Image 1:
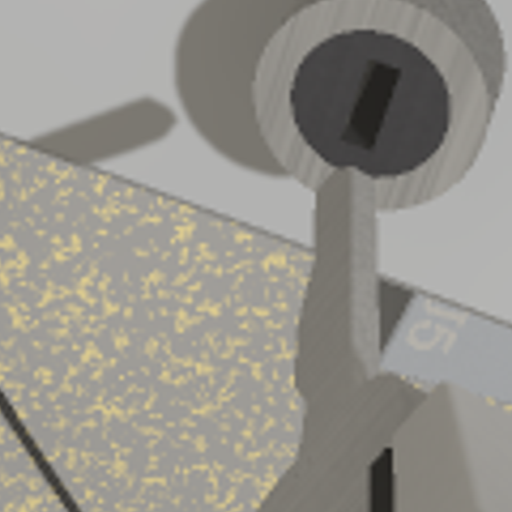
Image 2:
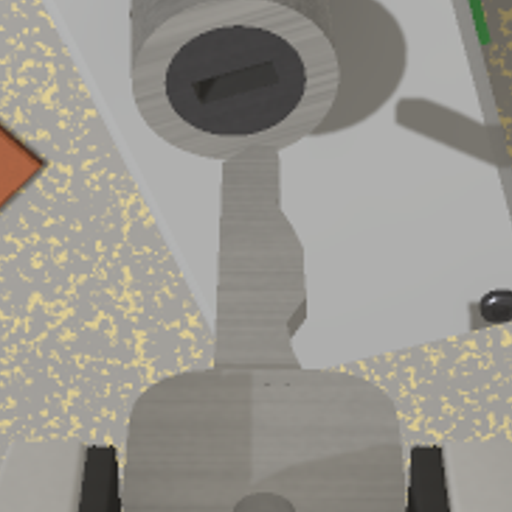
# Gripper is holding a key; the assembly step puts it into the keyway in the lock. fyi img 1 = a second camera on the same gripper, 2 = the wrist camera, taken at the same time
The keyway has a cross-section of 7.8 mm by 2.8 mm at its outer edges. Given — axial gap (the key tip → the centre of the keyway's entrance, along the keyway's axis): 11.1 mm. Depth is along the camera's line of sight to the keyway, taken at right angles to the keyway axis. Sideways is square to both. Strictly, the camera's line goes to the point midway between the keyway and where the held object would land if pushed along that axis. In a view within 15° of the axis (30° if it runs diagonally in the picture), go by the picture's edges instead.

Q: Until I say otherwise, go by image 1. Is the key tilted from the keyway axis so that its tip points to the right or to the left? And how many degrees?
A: left, 11.5°
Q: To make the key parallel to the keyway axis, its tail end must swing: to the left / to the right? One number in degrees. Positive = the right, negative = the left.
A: -11.5
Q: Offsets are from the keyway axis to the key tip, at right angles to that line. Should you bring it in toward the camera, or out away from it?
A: In toward the camera
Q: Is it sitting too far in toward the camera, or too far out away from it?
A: Too far out away from it
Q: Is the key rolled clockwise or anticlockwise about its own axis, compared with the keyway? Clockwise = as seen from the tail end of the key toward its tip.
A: clockwise
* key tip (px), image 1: (336, 187)
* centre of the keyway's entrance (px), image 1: (370, 105)
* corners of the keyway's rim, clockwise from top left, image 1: (368, 57), (401, 70), (371, 151), (339, 139)
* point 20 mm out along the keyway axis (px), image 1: (318, 219)
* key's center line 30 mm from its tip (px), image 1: (333, 428)
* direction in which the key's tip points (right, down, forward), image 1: [0.00, -0.59, 0.81]
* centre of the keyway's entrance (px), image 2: (235, 82)
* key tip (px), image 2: (264, 155)
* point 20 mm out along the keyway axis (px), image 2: (249, 231)
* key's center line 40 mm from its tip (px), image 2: (264, 457)
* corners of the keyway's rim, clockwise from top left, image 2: (191, 83), (271, 59), (280, 82), (200, 104)
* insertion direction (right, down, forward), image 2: [-0.07, -0.73, 0.68]
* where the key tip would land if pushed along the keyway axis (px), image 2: (255, 76)
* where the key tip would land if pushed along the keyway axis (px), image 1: (364, 125)
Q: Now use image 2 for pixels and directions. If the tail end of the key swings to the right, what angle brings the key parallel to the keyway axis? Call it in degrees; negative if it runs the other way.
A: 3.2
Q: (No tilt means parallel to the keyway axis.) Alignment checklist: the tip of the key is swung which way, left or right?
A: right
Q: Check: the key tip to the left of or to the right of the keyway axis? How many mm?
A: right, 1.9 mm
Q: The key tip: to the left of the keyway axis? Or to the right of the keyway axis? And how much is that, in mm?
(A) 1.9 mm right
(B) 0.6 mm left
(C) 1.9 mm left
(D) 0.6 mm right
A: A
